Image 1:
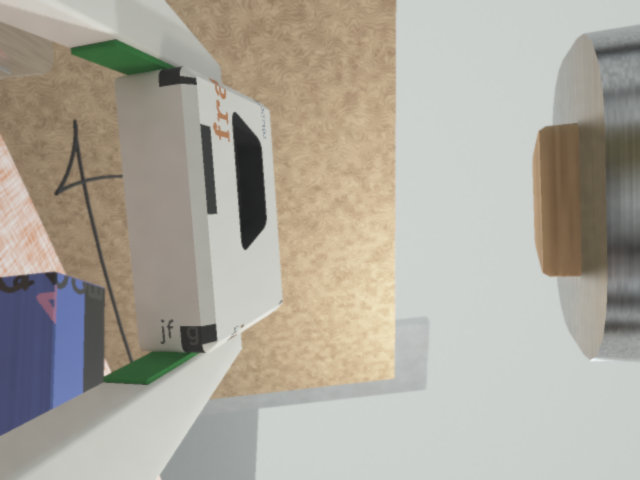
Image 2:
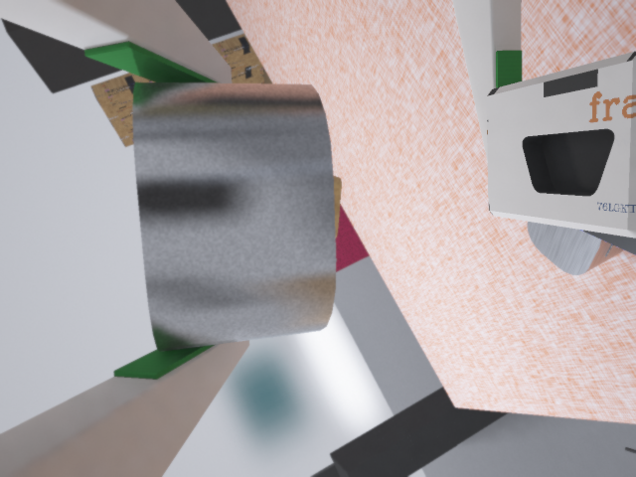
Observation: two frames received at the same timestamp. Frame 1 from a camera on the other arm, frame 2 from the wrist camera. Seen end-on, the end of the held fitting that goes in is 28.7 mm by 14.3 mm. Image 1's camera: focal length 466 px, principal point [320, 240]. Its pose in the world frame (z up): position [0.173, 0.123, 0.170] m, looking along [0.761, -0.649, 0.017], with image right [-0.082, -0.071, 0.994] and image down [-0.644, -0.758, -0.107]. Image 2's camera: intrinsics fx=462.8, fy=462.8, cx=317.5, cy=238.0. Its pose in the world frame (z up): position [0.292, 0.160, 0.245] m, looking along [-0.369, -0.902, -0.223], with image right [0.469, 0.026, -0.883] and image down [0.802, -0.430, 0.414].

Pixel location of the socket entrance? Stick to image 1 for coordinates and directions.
[251, 182]
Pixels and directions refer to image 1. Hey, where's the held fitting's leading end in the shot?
[537, 202]
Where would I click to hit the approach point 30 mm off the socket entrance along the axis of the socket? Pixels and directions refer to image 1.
[383, 172]
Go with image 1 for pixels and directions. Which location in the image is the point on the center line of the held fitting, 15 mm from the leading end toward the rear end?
[622, 197]
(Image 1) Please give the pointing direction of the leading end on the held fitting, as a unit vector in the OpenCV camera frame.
[-0.94, 0.04, 0.33]
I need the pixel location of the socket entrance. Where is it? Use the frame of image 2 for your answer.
[562, 164]
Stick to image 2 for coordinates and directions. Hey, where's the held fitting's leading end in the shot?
[324, 205]
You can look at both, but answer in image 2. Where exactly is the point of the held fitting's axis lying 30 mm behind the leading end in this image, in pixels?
[194, 213]
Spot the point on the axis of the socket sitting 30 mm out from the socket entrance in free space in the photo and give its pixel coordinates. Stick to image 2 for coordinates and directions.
[455, 174]
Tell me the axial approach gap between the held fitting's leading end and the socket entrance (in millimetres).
60 mm
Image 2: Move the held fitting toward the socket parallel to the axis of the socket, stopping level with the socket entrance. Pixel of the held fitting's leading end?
[538, 182]
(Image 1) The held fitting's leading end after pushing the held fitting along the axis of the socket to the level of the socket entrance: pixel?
[262, 217]
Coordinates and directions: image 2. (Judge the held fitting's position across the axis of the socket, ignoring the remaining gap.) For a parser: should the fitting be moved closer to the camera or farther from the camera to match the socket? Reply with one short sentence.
It should be moved closer to the camera.
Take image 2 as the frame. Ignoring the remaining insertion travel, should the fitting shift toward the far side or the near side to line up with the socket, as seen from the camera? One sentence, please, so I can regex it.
It should shift toward the near side.
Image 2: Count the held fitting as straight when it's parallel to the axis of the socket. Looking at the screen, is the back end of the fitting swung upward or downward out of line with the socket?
upward
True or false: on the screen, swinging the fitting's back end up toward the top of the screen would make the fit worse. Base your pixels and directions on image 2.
True
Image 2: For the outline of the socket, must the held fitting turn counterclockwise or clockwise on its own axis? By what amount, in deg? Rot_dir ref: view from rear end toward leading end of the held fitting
Clockwise, 1 degree
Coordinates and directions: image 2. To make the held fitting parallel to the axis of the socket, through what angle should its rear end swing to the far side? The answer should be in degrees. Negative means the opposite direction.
0
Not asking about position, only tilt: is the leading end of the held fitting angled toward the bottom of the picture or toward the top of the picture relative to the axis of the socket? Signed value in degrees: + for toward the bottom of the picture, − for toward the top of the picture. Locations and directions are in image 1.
0
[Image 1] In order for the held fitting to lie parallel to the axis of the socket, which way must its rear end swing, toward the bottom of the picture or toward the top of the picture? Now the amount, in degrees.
0 degrees
